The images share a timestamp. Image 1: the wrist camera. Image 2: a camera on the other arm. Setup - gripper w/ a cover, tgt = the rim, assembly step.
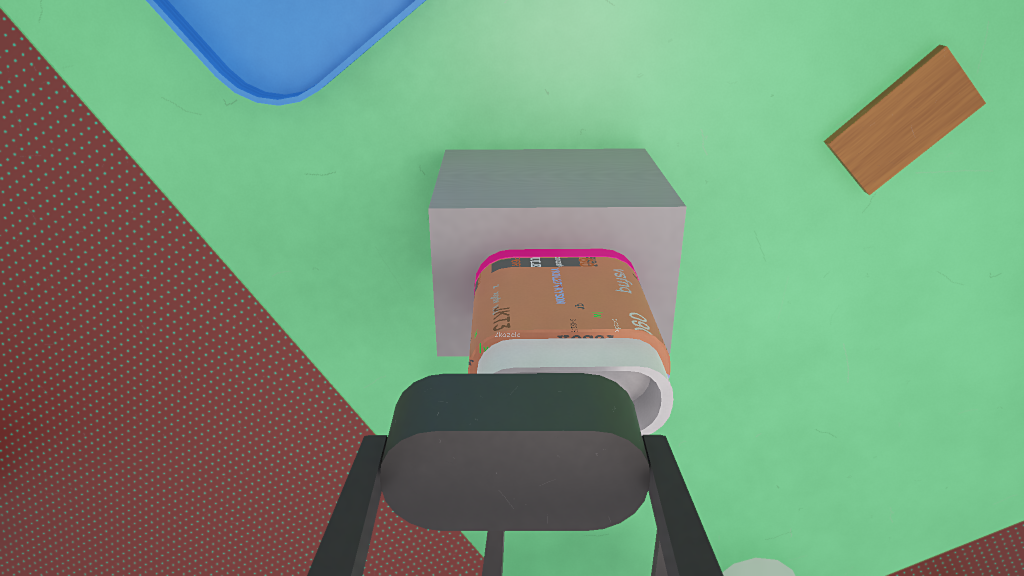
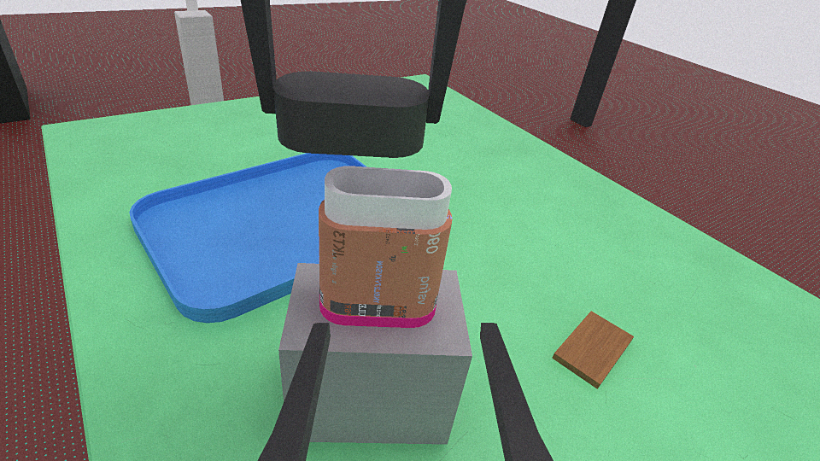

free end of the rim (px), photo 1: [574, 404]
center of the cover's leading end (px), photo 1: [514, 421]
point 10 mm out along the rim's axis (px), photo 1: [577, 425]
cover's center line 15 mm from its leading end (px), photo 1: [514, 460]
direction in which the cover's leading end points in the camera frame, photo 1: [0.00, -0.47, 0.88]
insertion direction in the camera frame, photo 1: [-0.01, -0.44, 0.90]
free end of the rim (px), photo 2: [388, 182]
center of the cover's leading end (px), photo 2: [351, 137]
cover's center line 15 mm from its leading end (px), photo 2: [352, 105]
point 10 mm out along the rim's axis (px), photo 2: [390, 162]
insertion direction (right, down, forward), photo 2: [-0.09, 0.80, 0.59]
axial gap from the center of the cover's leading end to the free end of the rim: 17.2 mm
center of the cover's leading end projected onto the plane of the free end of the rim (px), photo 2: [350, 172]
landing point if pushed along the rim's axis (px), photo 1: [513, 384]
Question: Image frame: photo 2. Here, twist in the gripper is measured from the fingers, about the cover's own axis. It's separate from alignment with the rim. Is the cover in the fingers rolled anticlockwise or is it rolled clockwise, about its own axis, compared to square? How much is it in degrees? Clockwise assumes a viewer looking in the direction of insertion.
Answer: 0°
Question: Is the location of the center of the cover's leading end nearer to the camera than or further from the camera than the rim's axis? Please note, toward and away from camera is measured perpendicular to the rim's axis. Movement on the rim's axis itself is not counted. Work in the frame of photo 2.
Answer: further
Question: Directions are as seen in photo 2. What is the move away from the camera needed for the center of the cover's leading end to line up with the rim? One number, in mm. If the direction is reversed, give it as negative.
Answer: -6.8
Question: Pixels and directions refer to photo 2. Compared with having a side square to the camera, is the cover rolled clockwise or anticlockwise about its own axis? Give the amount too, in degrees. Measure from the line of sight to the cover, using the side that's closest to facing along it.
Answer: clockwise, 3°
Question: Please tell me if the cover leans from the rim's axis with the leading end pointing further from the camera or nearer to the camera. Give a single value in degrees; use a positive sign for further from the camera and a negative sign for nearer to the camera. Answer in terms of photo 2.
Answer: 2
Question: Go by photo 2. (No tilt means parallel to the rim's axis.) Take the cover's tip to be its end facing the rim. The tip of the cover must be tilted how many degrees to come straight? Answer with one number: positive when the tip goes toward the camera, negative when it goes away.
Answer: +2°
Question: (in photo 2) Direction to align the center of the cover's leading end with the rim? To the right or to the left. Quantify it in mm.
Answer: right, 17.4 mm
